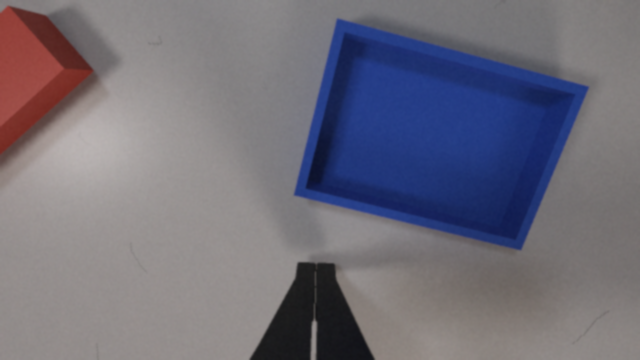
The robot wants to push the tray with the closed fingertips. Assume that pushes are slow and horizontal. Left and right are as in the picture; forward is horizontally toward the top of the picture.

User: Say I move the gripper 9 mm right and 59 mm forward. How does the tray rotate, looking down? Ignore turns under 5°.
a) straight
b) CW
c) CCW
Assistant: b
